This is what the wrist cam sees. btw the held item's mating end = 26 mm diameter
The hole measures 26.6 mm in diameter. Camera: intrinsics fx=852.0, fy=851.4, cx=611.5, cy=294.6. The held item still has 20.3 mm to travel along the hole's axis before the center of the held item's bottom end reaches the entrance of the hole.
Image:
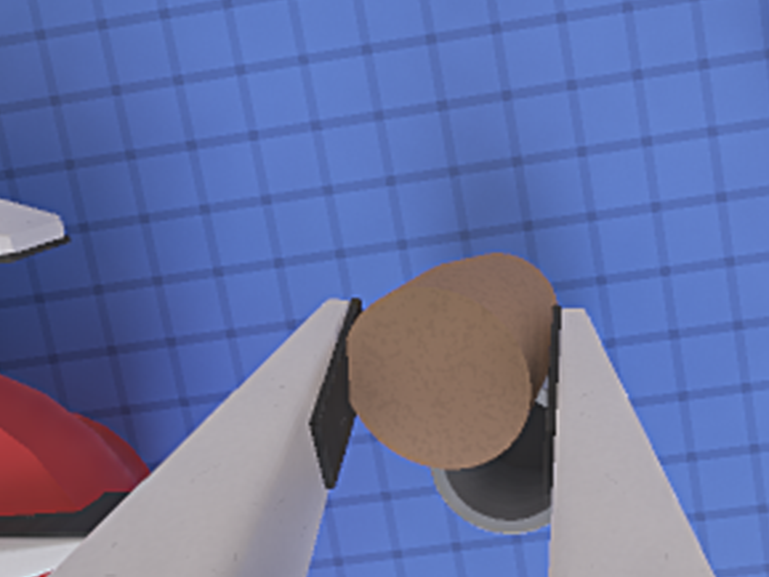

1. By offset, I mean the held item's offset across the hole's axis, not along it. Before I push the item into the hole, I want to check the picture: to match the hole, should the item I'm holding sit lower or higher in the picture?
lower
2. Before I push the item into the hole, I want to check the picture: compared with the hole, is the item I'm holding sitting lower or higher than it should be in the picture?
higher
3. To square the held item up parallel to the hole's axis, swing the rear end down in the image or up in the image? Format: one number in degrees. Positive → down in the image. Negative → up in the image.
-11
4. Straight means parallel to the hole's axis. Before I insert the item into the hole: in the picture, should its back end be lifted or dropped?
Lifted
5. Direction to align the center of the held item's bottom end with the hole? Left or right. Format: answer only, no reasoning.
left
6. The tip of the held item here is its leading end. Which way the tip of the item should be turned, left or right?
It should be turned to the left.
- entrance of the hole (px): x=507, y=458
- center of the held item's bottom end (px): x=502, y=308
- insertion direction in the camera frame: [0.05, -0.13, 0.99]
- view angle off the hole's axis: 21°
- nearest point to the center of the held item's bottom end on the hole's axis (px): x=488, y=494
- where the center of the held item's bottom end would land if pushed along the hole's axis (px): x=520, y=293
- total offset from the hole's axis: 33.8 mm
